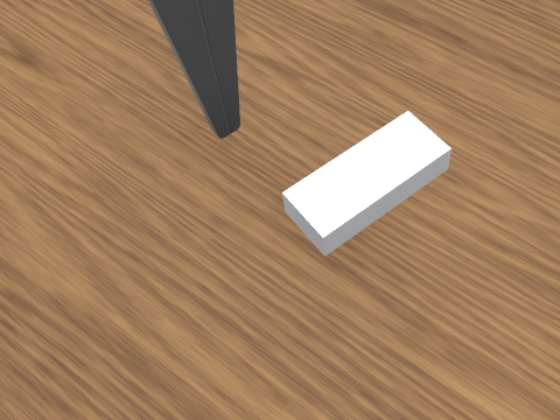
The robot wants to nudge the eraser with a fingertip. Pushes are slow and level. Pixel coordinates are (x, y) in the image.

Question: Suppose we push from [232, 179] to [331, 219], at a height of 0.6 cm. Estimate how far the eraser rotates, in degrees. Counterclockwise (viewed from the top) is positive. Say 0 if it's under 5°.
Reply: 28
